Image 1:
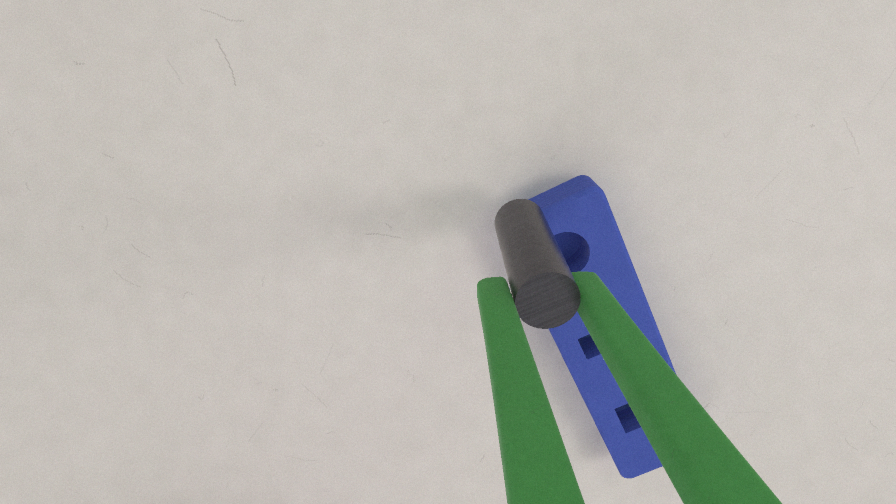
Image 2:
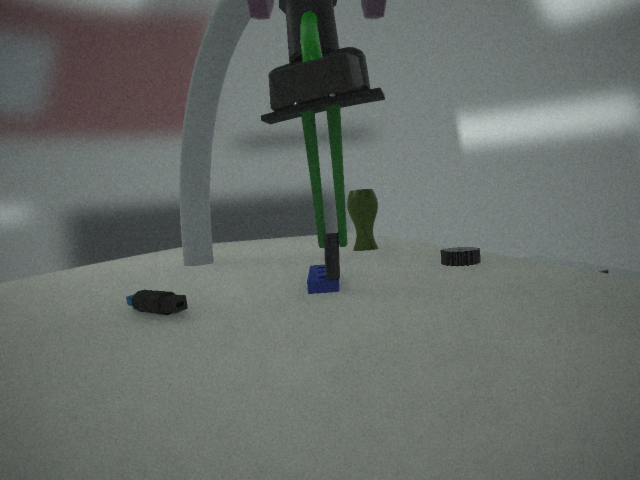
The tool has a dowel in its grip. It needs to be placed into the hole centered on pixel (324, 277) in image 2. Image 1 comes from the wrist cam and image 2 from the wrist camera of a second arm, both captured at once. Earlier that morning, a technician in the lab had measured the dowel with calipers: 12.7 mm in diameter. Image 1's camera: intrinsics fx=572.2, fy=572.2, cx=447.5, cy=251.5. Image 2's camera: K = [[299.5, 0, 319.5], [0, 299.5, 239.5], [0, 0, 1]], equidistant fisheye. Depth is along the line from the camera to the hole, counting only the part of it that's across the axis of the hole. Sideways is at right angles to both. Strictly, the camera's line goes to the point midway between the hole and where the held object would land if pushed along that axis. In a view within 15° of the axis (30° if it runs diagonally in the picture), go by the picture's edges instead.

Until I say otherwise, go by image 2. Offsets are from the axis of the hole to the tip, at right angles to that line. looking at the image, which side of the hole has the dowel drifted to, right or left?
right

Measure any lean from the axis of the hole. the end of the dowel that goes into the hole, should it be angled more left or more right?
right

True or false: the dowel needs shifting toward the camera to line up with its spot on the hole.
False
